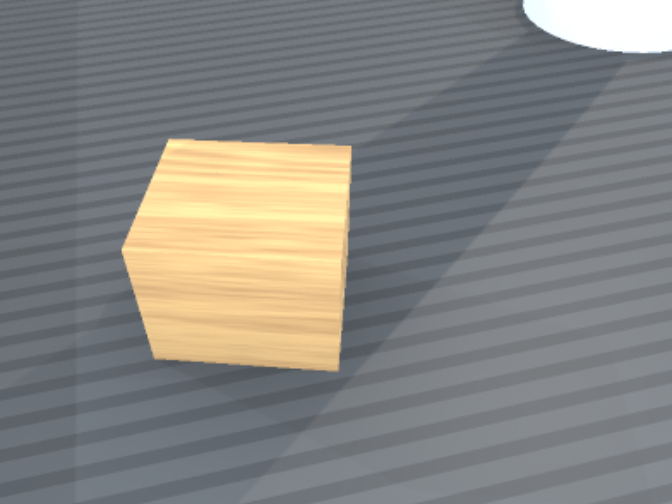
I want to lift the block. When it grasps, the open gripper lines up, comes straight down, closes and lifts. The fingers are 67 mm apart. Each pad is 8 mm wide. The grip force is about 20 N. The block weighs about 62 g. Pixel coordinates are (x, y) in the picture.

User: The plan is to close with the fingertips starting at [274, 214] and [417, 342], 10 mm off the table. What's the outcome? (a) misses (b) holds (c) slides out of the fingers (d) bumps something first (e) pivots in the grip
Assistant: c
